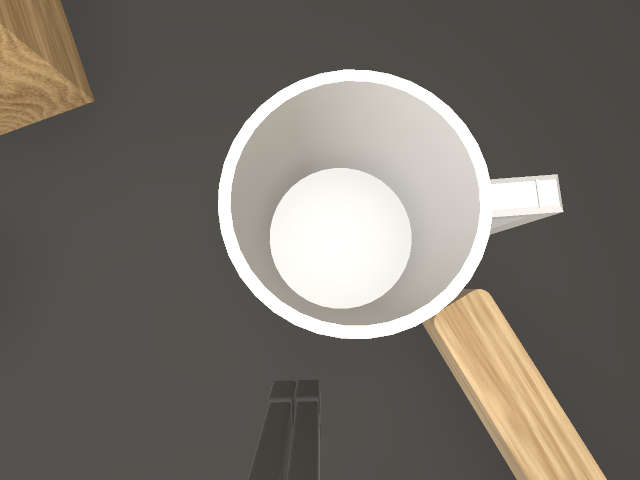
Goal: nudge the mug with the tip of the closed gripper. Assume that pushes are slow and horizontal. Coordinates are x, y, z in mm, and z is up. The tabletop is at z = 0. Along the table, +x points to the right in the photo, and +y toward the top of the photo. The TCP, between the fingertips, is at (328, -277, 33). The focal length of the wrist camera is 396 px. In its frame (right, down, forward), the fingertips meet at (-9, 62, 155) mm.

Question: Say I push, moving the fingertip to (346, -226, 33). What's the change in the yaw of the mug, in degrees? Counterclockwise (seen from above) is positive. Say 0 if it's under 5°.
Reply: 0

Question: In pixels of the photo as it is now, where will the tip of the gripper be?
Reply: (341, 267)

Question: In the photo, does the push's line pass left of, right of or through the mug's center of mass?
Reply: Through it

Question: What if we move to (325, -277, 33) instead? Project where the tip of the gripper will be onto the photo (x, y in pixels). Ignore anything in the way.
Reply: (288, 399)

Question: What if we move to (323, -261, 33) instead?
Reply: (284, 355)

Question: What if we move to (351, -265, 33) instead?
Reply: (355, 365)

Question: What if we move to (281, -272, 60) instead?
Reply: (147, 405)

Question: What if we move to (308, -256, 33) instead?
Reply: (246, 343)

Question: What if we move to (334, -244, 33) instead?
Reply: (311, 313)

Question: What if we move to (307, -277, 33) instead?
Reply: (243, 399)
